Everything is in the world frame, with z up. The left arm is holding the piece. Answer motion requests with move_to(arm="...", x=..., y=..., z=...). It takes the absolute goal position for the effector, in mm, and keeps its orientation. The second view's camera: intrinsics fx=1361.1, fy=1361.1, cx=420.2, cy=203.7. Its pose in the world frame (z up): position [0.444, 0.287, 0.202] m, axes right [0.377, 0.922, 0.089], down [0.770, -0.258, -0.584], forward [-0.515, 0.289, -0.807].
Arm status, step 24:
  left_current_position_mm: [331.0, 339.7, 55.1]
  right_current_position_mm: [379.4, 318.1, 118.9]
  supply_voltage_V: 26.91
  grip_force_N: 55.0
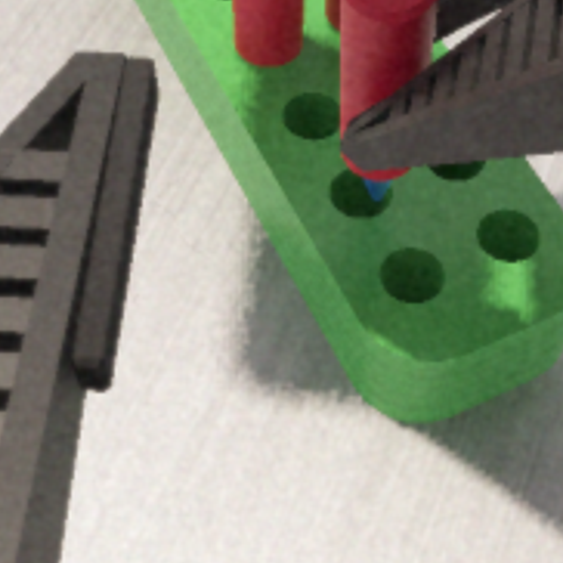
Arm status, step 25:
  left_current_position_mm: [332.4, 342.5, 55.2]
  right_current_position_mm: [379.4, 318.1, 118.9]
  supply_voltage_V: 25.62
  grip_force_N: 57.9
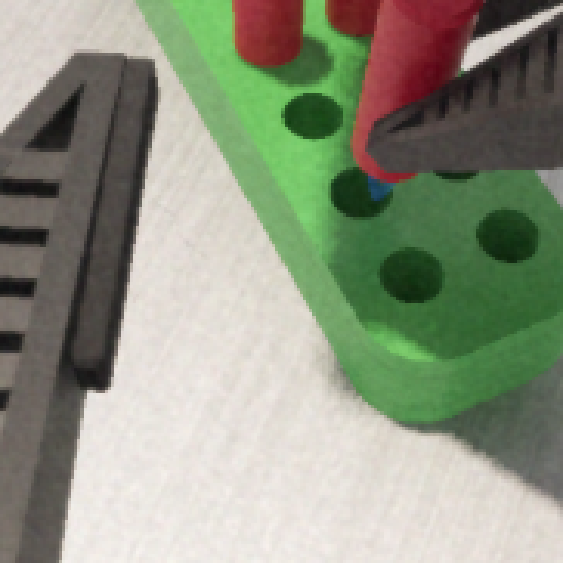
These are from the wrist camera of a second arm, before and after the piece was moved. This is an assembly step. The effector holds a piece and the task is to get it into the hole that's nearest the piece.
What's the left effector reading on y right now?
342.5
